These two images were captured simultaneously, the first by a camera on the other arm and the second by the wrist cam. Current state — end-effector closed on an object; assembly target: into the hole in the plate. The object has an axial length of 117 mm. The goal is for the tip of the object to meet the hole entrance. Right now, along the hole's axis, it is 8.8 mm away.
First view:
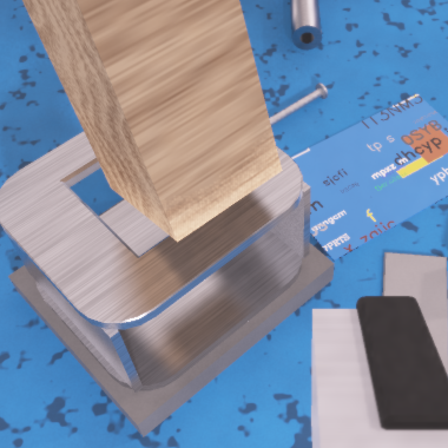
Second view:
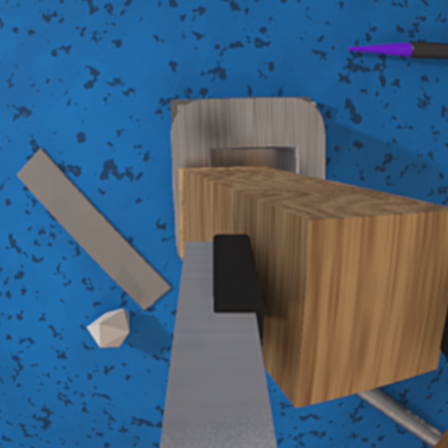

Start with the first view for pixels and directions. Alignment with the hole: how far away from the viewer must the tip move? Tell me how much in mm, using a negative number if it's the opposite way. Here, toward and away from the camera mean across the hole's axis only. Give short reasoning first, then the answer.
Tip at (194, 179), hole at (151, 181)
Gap along the axis ≈ 8.8 mm
Pushed straight in, it lands at (198, 197)
Its miss has a component of 25.1 px toward the viewer
Scale that way ≈ 2.44 px/mm
Offset = 25.1 / 2.44 = 10.3 mm
Answer: 10.3

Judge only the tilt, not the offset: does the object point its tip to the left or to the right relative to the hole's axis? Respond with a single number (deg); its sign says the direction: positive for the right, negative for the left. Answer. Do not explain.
7

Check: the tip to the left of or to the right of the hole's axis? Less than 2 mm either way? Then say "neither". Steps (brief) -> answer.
Tip at (194, 179), hole at (151, 181)
Gap along the axis ≈ 8.8 mm
Pushed straight in, it lands at (198, 197)
Its miss has a component of 42.3 px to the right
Scale that way ≈ 3.21 px/mm
Offset = 42.3 / 3.21 = 13.2 mm
Answer: right

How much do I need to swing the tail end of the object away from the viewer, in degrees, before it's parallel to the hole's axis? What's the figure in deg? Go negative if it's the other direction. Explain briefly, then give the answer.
Tip at (194, 179)
50 mm back along its center line: (139, 27)
If it were straight, that would be at (170, 46)
The difference has a component of 30.4 px away from the viewer
At about 2.61 px/mm, that's 30.4 / 2.61 = 11.6 mm
Its tail end leans asin(11.6 / 50) = 13° that way, so its tip points toward the viewer
Answer: -13
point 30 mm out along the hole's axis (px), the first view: (133, 113)
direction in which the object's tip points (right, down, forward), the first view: [0.18, 0.70, 0.69]
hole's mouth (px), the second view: (254, 192)
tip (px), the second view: (222, 210)
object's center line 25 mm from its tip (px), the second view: (240, 221)
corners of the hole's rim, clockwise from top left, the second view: (210, 150), (296, 148), (296, 232), (213, 235)
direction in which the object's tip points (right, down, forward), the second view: [-0.26, -0.17, 0.95]
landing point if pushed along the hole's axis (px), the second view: (222, 207)

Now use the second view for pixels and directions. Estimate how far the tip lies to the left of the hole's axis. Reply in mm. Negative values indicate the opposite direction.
15.1

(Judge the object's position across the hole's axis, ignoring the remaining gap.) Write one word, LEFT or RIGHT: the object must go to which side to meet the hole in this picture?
RIGHT
